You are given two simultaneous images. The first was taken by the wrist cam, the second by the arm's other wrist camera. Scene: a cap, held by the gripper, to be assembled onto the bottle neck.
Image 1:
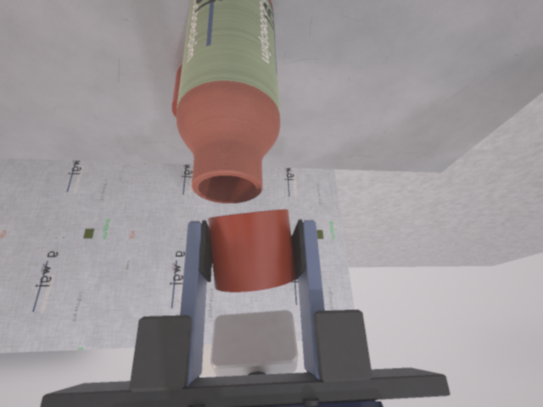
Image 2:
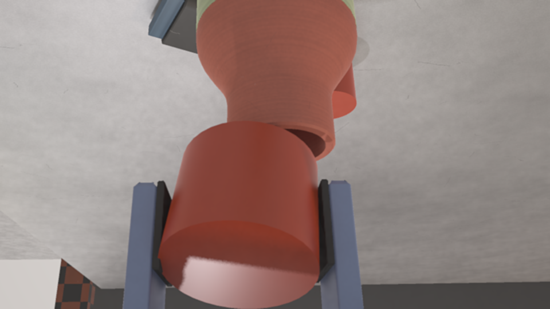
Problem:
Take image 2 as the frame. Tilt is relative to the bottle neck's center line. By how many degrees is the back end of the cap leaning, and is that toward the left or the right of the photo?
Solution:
5°, toward the left.

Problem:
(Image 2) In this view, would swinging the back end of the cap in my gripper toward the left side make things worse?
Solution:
Yes

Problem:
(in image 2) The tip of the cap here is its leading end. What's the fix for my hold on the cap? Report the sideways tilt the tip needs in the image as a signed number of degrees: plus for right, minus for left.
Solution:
-5°

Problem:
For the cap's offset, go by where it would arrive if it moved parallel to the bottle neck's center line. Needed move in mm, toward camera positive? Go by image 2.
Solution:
-6 mm

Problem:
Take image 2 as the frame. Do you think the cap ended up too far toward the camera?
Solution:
Yes

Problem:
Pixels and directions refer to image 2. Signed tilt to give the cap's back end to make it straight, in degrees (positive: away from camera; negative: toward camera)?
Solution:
+21°

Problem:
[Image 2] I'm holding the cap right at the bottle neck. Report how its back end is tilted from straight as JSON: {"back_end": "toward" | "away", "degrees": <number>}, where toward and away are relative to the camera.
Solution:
{"back_end": "toward", "degrees": 21}

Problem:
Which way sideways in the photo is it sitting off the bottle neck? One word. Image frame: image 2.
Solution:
left

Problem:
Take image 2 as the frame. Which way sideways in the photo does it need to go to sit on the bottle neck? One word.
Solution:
right

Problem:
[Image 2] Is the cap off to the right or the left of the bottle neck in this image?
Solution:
The left
